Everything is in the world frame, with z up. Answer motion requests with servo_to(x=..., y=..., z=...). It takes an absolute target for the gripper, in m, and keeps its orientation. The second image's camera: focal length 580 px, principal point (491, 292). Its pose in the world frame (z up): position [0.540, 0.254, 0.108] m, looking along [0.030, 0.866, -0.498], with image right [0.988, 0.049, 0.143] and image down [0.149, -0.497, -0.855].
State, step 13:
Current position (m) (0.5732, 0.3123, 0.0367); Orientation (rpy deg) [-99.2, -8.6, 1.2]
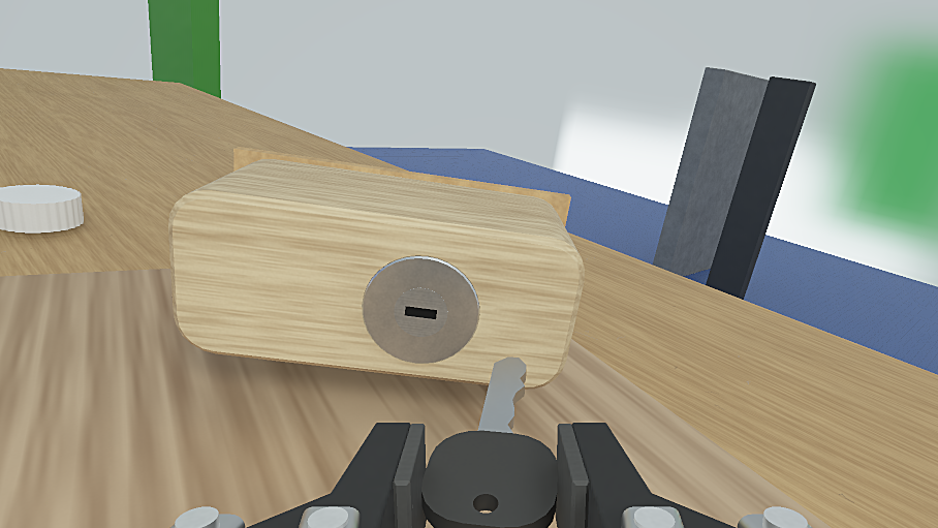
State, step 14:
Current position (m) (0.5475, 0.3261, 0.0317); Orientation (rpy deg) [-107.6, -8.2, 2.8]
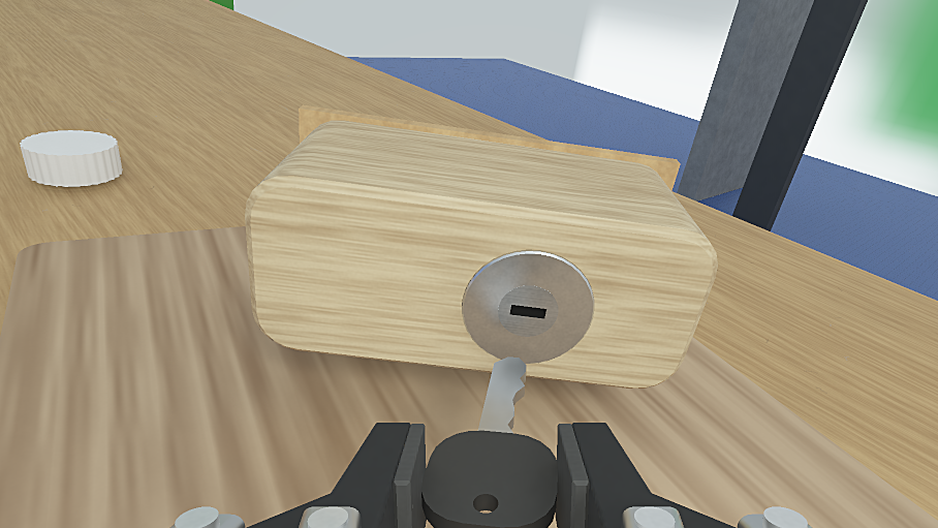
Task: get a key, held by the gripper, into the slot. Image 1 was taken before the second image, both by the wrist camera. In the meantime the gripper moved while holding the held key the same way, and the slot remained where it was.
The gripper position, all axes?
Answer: (0.5475, 0.3261, 0.0317)
